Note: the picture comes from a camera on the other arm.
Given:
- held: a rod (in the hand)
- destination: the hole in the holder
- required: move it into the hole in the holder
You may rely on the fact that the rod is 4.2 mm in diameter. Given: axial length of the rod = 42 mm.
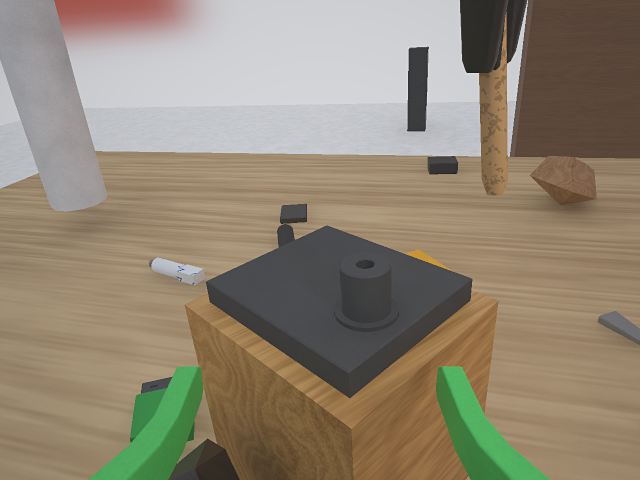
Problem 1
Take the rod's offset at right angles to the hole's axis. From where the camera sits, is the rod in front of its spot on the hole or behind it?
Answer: in front

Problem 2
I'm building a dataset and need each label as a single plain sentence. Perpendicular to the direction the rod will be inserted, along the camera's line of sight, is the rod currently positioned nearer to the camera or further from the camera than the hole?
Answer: It is positioned nearer to the camera.

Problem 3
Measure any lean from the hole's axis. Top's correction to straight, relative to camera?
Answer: 8° toward the camera.

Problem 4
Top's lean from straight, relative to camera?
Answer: 8° away from the camera.

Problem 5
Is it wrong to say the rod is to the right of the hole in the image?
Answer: No

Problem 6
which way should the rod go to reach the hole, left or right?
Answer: left

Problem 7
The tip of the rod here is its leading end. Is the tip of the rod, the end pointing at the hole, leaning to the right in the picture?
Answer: Yes

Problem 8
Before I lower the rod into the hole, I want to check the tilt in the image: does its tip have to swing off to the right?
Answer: No
